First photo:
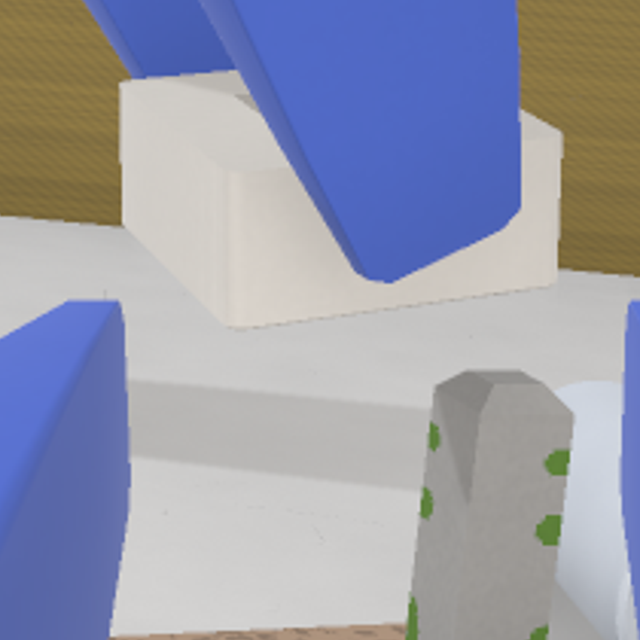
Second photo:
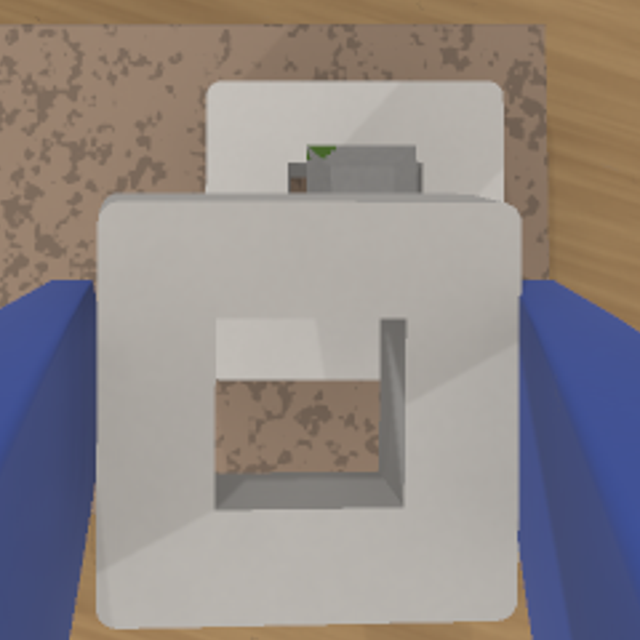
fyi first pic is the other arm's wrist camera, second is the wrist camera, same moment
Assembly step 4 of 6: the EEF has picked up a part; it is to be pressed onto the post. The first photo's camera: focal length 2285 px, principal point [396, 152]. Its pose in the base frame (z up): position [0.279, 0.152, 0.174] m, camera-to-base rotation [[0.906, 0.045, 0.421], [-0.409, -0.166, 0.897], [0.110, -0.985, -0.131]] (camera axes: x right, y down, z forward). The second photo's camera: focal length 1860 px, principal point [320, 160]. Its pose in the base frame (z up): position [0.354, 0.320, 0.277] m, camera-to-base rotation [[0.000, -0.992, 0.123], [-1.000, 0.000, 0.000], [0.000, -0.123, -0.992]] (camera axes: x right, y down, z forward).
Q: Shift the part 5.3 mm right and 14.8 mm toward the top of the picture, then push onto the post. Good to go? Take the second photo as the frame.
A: Not yet. Swing the part's top 6° left and 9° toward the top of the picture, pivoting on its bottom. Then make that move, and guide it straight on.
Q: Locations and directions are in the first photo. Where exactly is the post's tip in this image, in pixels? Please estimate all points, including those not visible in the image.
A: [506, 377]
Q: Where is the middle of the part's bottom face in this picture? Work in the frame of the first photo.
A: [332, 253]
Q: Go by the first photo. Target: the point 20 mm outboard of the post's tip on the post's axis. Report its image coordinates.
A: [534, 142]
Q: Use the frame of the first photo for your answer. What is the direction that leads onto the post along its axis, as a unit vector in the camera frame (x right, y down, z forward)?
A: [-0.11, 0.99, 0.13]
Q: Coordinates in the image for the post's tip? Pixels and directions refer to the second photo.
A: [362, 197]
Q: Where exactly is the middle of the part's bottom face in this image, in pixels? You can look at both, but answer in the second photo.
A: [293, 386]
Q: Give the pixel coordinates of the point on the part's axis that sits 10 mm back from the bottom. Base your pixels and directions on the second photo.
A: [306, 407]
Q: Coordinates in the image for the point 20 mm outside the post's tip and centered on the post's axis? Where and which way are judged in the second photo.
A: [368, 167]
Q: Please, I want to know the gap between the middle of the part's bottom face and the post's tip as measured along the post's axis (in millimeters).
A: 9.1
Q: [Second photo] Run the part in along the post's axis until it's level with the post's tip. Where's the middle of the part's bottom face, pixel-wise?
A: [295, 386]
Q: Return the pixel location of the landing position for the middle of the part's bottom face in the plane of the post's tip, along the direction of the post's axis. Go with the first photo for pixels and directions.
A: [321, 360]
